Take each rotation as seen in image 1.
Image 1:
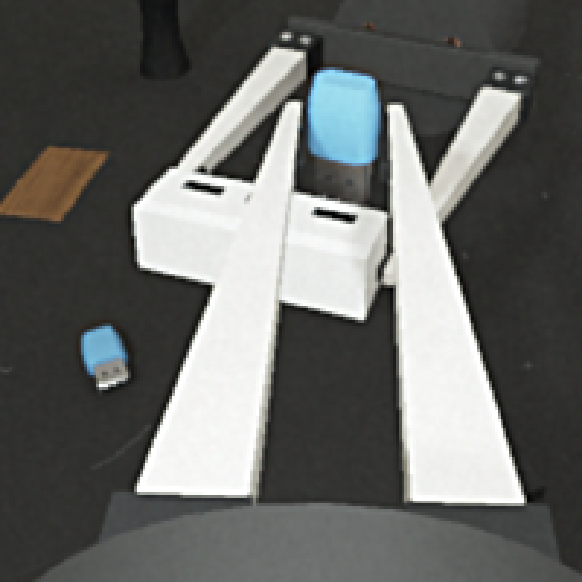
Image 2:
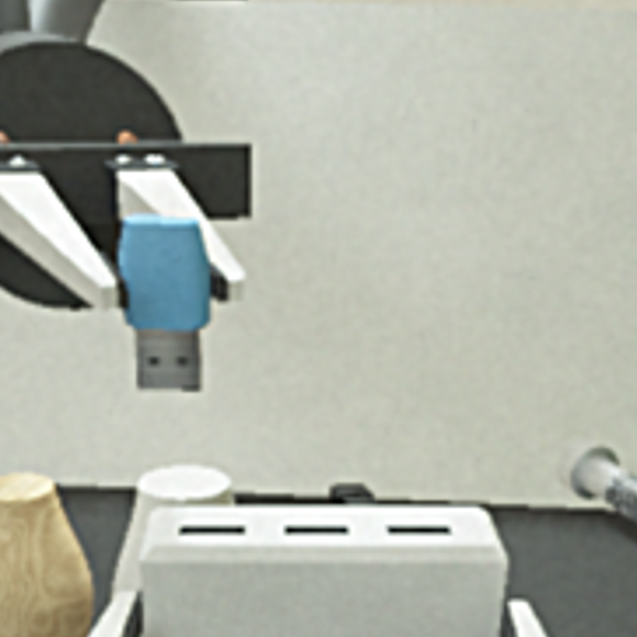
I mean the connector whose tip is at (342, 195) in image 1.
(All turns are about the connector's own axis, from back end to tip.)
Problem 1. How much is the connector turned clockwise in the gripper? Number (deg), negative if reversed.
19
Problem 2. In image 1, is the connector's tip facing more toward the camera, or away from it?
away
